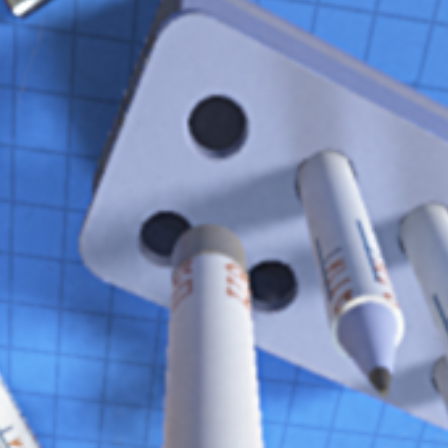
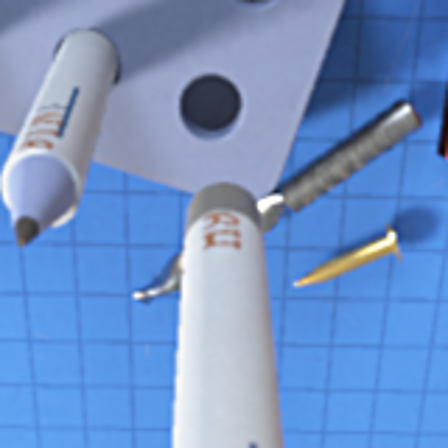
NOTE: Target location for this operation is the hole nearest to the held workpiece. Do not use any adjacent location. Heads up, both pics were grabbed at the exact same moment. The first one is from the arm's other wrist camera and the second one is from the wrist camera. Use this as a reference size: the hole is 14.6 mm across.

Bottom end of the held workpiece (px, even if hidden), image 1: (209, 258)
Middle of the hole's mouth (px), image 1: (216, 128)
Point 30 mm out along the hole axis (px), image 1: (218, 168)
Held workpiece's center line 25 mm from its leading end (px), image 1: (210, 316)
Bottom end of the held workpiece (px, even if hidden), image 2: (223, 218)
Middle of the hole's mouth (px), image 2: (212, 107)
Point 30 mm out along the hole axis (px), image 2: (211, 147)
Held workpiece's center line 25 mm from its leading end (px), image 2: (225, 275)
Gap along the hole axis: 76 mm
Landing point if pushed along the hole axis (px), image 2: (221, 99)
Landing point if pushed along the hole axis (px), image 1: (207, 135)
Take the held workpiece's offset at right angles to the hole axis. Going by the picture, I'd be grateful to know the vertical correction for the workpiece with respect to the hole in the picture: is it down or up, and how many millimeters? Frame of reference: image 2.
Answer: Down, 2 mm
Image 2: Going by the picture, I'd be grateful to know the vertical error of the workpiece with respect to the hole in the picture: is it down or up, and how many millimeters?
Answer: Up, 2 mm
